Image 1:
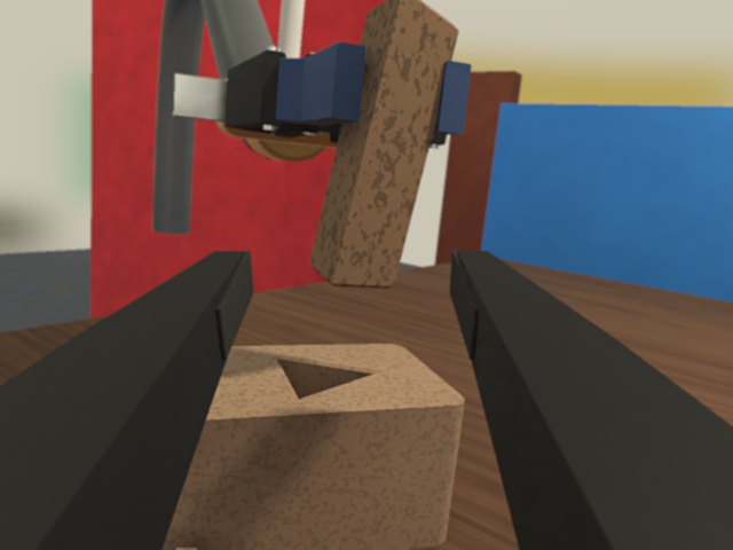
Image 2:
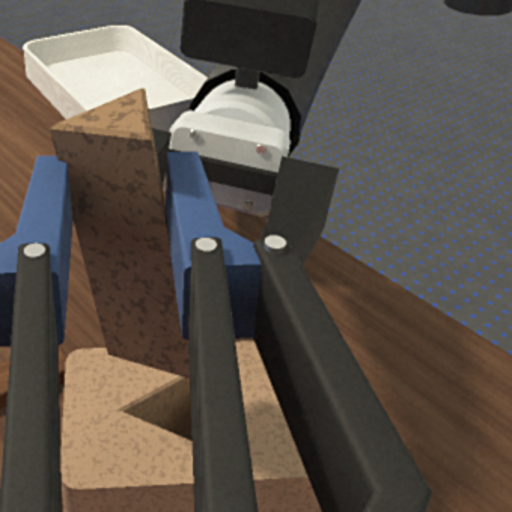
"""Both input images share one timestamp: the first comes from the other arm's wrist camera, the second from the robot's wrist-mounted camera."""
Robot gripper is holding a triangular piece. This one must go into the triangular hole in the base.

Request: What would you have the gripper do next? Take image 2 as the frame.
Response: Tilt the triangular piece's upper end 9° right, pivoting on its tip. Move the triangular piece 6.8 mm right and 3.2 mm to the far side. Then slide it straight in.
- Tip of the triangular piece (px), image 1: (344, 280)
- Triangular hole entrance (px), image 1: (318, 373)
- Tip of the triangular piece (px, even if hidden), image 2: (161, 349)
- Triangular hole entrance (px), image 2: (180, 406)
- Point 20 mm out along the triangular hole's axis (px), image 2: (182, 366)
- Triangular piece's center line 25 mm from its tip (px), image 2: (150, 291)
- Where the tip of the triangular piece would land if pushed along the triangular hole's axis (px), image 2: (161, 413)
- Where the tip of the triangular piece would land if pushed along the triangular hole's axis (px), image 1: (336, 370)

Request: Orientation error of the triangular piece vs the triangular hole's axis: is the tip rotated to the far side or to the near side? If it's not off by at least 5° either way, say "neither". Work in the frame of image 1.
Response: neither

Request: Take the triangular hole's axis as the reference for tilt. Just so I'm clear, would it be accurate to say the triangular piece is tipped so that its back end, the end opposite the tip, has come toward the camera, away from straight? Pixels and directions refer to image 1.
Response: No
